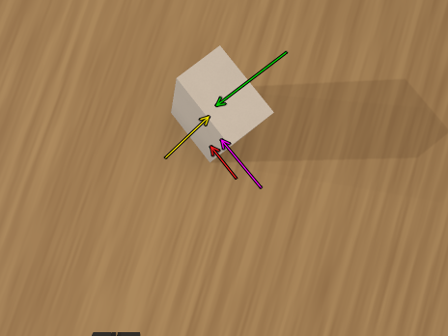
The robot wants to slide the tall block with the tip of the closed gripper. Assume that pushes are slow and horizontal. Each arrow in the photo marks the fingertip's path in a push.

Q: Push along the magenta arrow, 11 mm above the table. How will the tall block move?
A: It slides along with almost no turn.
